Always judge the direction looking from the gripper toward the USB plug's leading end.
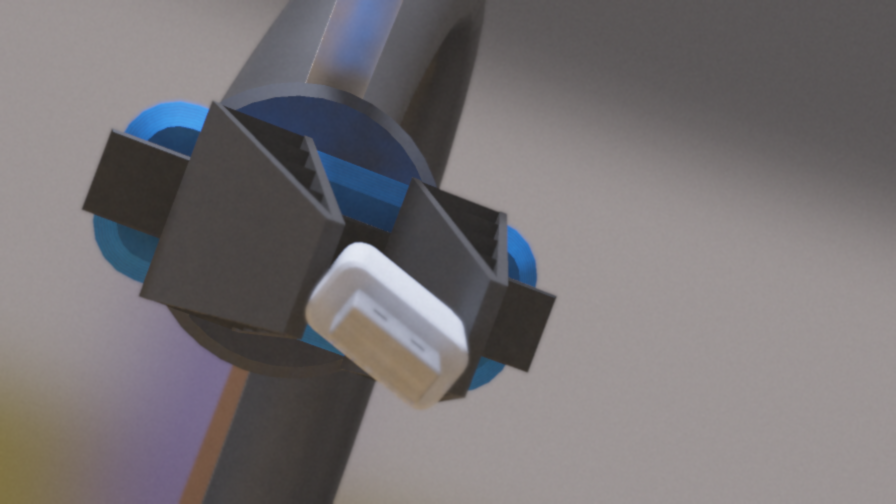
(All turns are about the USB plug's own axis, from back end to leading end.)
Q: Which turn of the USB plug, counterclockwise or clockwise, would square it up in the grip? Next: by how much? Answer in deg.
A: clockwise, 17.9°

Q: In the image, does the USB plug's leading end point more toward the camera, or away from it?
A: toward

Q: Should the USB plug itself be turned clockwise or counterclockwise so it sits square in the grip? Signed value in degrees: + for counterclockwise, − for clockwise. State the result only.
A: -17.9
